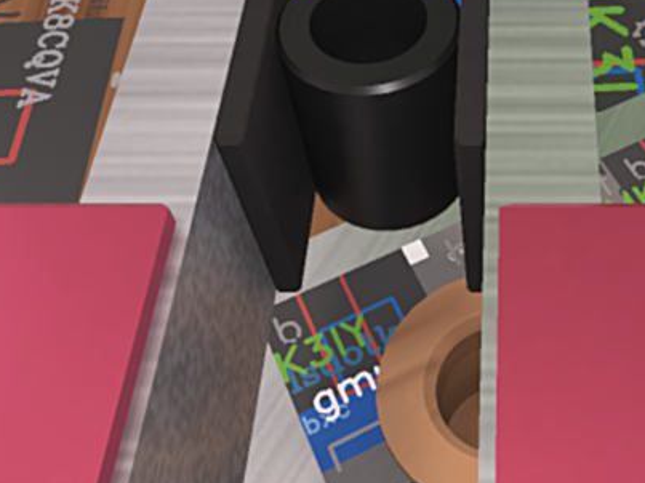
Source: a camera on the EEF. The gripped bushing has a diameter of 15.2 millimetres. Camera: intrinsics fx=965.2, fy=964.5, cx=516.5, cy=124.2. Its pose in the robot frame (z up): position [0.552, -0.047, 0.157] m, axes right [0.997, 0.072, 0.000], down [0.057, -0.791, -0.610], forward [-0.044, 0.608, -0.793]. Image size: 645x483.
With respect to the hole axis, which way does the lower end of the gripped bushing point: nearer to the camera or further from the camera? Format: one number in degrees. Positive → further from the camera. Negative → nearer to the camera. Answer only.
-1

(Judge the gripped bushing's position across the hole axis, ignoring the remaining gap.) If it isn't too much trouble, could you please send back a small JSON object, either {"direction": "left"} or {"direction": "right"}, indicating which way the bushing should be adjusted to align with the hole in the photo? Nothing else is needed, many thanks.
{"direction": "right"}

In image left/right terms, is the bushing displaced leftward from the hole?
Yes

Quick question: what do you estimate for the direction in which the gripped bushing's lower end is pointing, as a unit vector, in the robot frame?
[0.00, -0.02, -1.00]

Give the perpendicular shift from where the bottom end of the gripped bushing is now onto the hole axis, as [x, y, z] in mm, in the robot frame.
[11.1, -9.1, 0.0]

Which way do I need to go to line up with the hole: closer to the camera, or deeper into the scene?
Closer to the camera.

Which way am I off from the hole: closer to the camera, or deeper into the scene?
Deeper into the scene.

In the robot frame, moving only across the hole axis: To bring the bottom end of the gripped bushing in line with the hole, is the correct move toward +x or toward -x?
+x

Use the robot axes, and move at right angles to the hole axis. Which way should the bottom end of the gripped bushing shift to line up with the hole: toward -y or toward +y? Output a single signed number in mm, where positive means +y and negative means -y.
-9.1

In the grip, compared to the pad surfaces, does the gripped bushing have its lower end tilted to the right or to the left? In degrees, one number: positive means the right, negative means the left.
0

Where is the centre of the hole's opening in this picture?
(501, 383)

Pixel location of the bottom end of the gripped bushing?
(391, 165)

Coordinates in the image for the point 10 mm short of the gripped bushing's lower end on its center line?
(381, 98)

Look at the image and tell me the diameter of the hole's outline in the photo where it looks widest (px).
134 px

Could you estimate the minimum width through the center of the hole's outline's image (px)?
127 px

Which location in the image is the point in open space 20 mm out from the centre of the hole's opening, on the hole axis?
(499, 302)

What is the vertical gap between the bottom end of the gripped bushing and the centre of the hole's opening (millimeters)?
29.5 mm

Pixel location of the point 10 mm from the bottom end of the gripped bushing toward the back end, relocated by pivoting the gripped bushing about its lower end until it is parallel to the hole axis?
(380, 100)

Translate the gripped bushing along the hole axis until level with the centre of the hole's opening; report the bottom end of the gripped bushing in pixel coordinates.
(416, 305)
